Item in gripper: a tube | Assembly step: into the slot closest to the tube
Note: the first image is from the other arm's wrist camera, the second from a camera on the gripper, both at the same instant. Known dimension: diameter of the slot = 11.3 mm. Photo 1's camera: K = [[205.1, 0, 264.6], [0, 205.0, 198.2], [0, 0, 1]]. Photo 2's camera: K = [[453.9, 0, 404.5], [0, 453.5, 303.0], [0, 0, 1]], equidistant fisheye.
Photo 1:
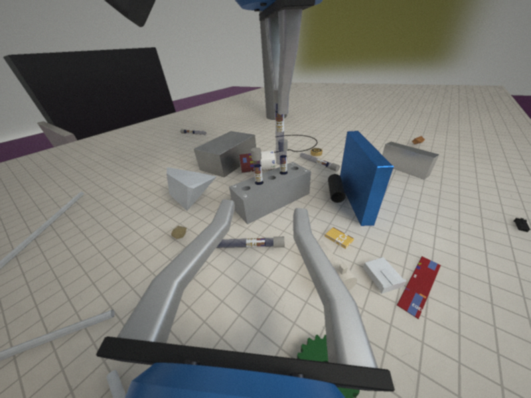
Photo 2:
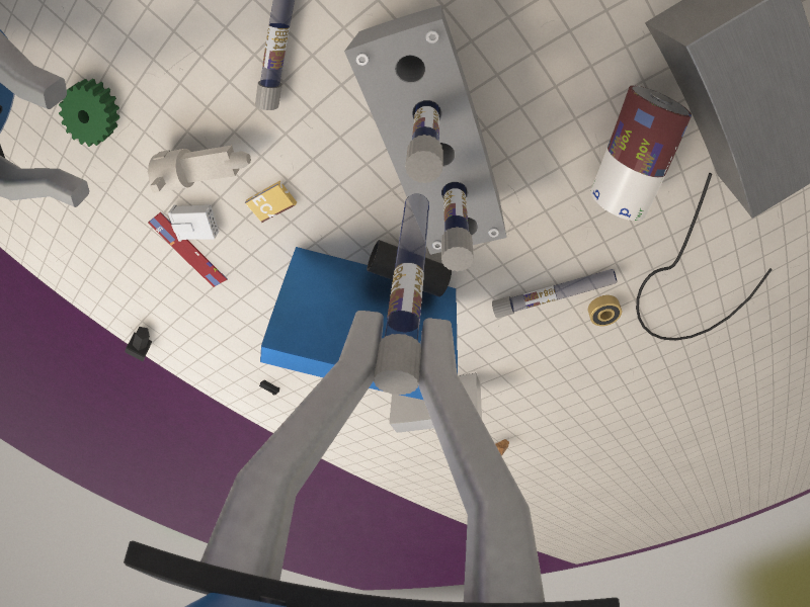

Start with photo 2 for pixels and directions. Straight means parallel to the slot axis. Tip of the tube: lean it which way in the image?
Left
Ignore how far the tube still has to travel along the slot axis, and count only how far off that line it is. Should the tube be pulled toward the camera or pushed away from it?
pulled
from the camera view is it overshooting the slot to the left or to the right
to the left
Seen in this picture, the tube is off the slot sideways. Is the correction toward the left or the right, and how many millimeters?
Toward the right, 9.3 mm
